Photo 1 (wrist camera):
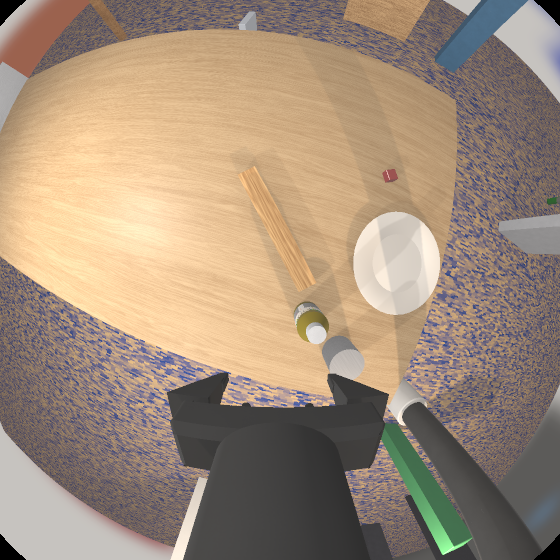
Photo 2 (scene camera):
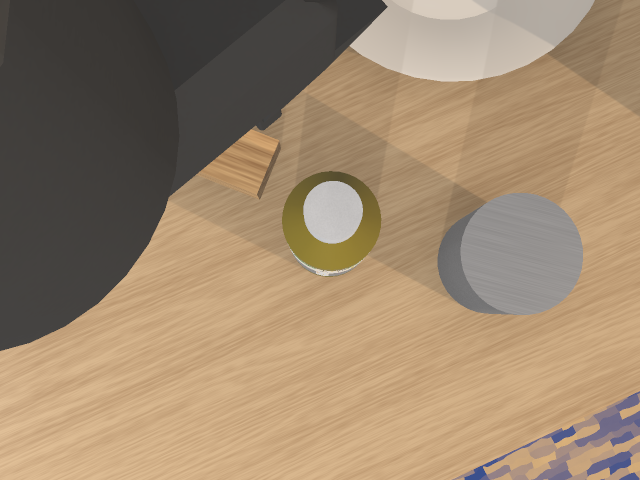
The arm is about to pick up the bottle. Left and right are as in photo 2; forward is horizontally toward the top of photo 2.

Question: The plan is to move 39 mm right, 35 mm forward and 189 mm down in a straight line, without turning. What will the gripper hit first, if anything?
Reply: Nothing
